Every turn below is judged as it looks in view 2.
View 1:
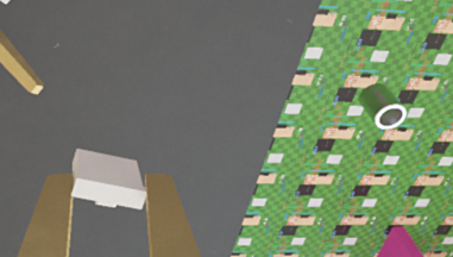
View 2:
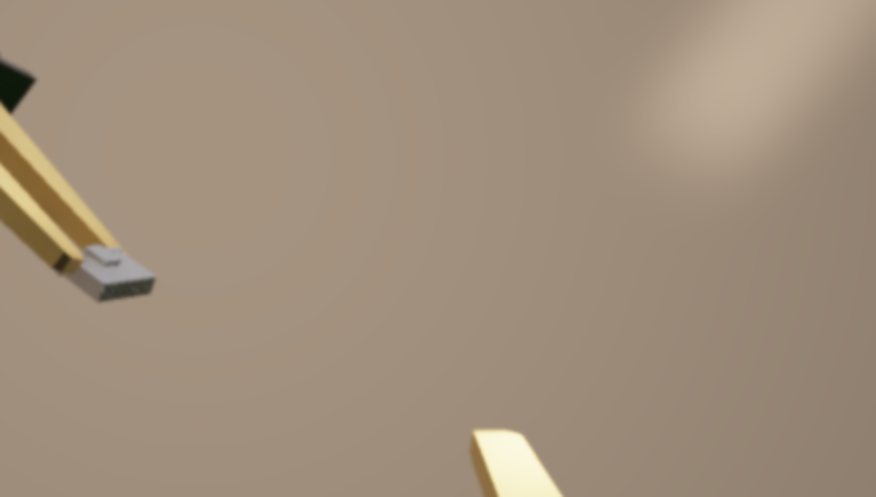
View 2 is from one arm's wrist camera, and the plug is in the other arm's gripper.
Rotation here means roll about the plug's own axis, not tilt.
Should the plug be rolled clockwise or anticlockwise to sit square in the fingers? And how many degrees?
17° clockwise
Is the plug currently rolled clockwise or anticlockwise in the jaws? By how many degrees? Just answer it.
17° anticlockwise
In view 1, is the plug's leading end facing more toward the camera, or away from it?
Away
